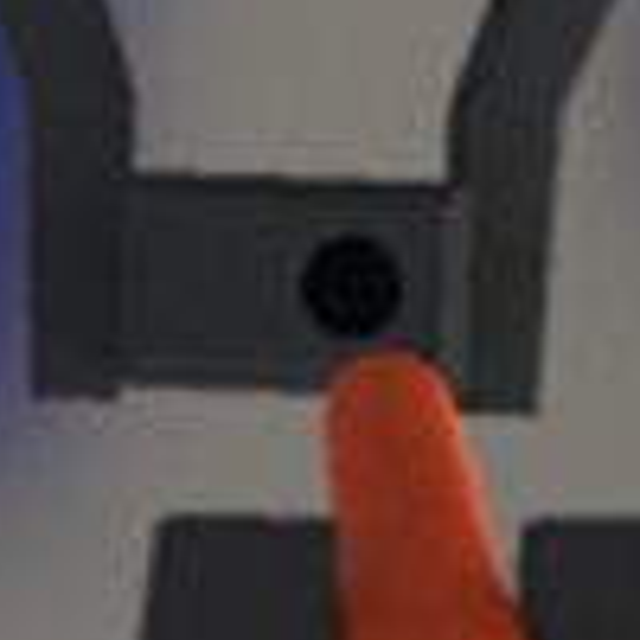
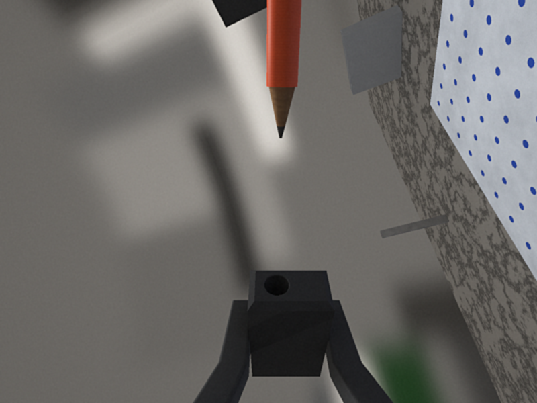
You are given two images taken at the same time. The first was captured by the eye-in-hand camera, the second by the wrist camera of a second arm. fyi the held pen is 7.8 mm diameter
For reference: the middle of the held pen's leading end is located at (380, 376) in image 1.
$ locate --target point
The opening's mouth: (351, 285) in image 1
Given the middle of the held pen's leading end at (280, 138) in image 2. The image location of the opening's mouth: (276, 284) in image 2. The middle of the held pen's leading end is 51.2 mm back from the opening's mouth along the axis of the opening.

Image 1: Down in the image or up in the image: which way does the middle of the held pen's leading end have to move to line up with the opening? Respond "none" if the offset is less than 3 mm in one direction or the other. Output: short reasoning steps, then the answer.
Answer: Leading end at (380, 376), opening at (351, 285)
Gap along the axis ≈ 51.2 mm
Pushed straight in, it lands at (344, 385)
Its miss has a component of 100.2 px down in the image
Scale that way ≈ 12.81 px/mm
Offset = 100.2 / 12.81 = 7.8 mm
=> up
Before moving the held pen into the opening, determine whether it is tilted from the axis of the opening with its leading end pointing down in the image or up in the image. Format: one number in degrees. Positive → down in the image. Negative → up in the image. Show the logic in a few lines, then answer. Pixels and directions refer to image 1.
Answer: Leading end at (380, 376)
50 mm back along its center line: (422, 599)
If it were straight, that would be at (441, 360)
The difference has a component of 240.0 px down in the image
At about 22.9 px/mm, that's 240.0 / 22.9 = 10.5 mm
Its back end leans asin(10.5 / 50) = 12° that way, so its leading end points up in the image
=> -12
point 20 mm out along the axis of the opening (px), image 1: (363, 273)
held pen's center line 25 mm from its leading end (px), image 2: (283, 31)
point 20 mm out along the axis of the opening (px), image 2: (277, 243)
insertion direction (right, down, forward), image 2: [0.00, 0.81, 0.59]
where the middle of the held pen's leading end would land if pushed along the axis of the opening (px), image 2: (277, 267)
